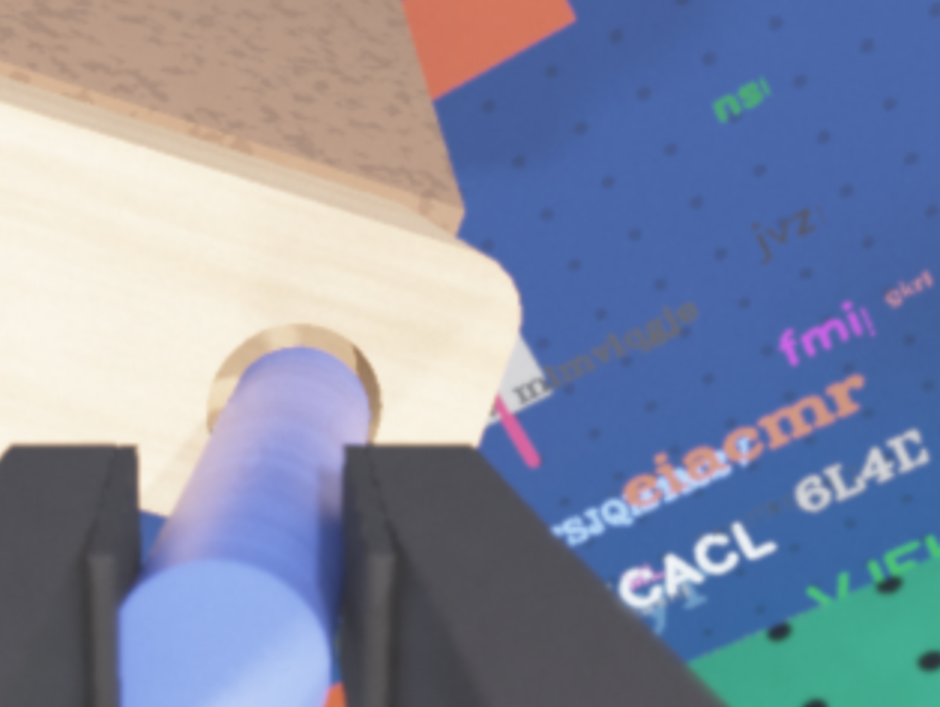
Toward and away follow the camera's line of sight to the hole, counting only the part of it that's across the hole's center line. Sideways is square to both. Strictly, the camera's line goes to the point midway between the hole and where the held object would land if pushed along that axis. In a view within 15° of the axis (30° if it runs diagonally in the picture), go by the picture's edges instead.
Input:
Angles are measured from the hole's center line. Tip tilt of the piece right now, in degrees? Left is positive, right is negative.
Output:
-11°
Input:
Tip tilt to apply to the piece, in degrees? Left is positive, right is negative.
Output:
+11°
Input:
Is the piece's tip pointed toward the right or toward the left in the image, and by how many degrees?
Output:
Toward the right, 11°
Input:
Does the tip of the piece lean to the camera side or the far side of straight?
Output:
It leans to the far side, by 7°.
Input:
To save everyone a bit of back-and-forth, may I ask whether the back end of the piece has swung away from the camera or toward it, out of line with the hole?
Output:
Toward
